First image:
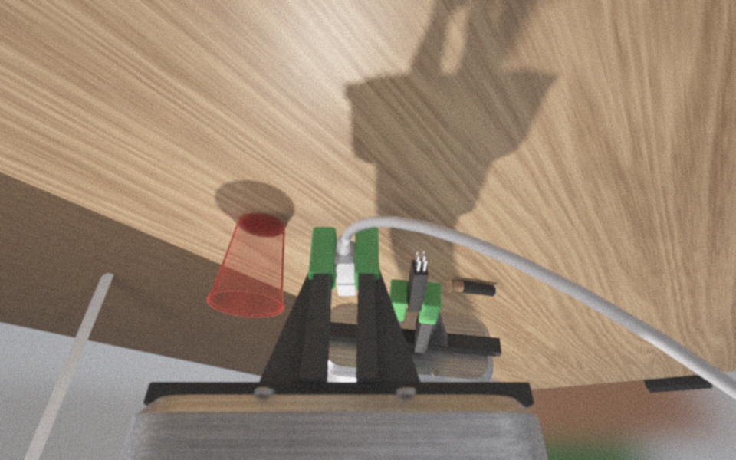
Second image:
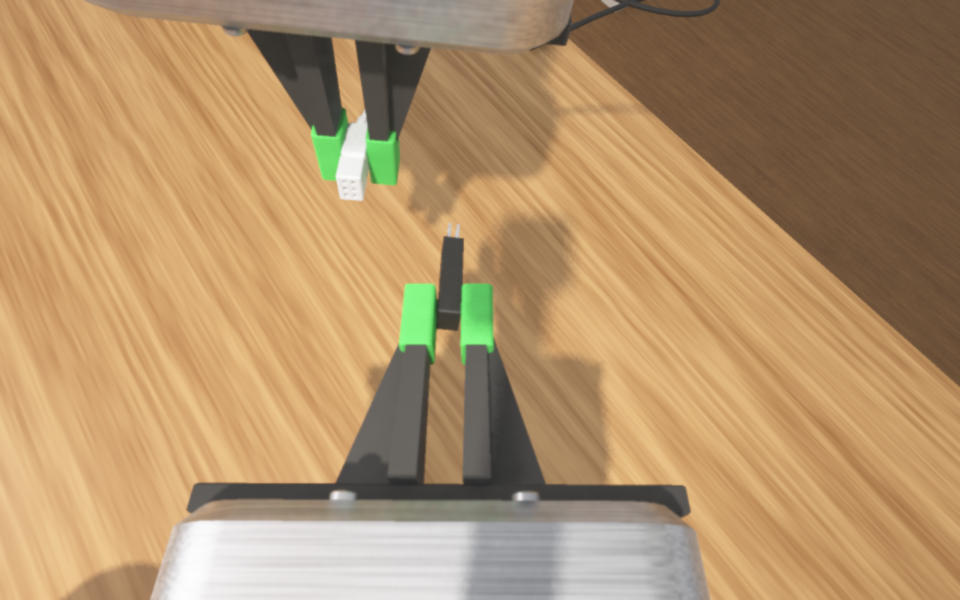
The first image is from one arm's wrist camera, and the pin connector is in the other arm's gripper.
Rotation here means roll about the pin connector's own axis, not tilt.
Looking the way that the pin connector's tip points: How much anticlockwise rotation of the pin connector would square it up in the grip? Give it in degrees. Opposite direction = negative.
8.7
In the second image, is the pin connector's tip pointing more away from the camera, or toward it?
away
